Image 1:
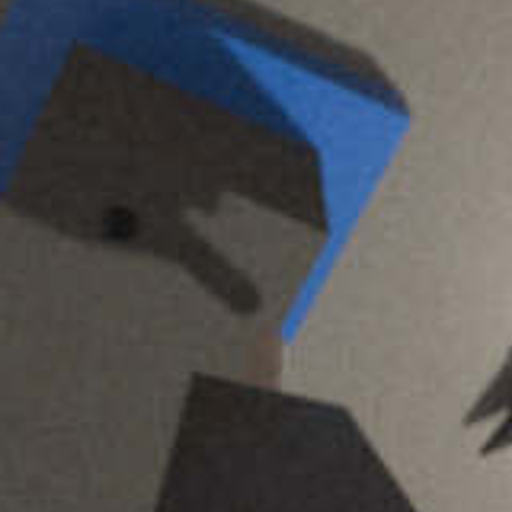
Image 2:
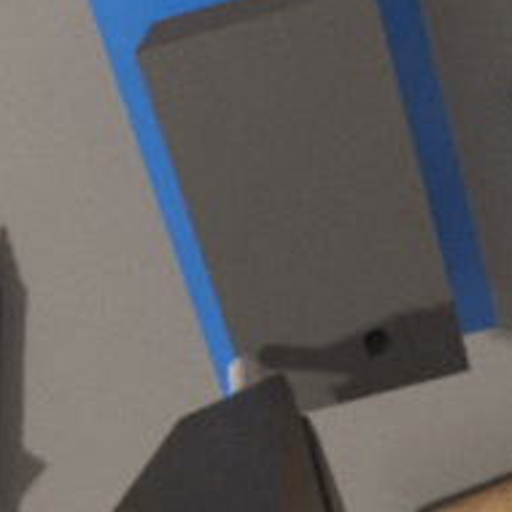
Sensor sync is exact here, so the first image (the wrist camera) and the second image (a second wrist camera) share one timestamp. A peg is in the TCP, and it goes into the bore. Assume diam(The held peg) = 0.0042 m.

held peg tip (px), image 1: (268, 347)
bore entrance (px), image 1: (118, 225)
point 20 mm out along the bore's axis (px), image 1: (98, 309)
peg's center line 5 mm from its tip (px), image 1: (266, 371)
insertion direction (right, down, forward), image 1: [0.00, -0.29, 0.96]
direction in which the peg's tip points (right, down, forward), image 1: [0.06, -0.30, 0.95]
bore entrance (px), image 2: (376, 342)
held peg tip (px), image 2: (243, 370)
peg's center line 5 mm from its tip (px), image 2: (244, 385)
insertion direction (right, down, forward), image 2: [0.00, -0.29, 0.96]
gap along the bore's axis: 0.0051 m
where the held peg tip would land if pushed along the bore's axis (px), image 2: (243, 353)
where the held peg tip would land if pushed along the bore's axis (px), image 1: (268, 325)
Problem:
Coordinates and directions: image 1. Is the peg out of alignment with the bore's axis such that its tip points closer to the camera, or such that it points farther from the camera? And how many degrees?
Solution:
closer, 1 degree
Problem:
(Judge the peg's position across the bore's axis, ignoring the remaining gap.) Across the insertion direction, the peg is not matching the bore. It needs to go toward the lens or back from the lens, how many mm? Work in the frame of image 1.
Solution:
Toward the lens, 10.5 mm.
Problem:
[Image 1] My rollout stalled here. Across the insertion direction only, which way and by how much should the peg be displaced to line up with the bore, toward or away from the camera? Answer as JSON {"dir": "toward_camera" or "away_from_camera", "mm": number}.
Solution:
{"dir": "toward_camera", "mm": 10.5}
